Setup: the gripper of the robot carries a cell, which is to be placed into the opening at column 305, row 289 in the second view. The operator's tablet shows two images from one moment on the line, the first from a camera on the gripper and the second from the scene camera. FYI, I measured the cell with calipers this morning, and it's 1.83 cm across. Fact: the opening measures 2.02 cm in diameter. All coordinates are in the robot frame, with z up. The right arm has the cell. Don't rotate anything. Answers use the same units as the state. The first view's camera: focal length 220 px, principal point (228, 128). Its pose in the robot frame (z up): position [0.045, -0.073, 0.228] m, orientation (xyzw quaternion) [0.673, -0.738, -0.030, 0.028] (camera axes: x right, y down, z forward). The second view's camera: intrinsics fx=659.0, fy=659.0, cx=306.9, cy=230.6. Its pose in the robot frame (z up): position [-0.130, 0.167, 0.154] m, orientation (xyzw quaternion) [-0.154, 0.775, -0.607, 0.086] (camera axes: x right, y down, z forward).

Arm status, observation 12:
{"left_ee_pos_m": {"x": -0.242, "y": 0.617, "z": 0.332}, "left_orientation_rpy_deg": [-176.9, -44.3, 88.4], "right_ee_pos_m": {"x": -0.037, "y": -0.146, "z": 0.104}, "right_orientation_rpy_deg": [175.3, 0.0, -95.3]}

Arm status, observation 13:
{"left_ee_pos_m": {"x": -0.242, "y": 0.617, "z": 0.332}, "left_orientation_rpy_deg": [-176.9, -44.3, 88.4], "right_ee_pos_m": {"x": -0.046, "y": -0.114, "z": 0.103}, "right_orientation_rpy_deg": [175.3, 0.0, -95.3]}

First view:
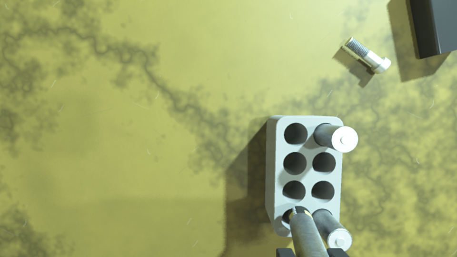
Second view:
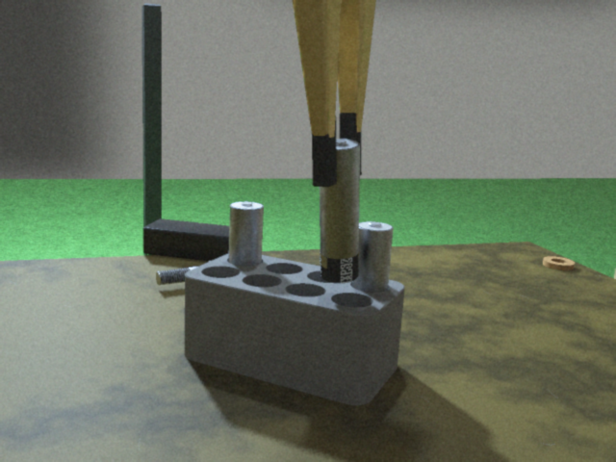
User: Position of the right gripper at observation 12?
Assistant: {"x": -0.037, "y": -0.146, "z": 0.104}
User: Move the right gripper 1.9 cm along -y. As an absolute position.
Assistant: {"x": -0.046, "y": -0.133, "z": 0.103}
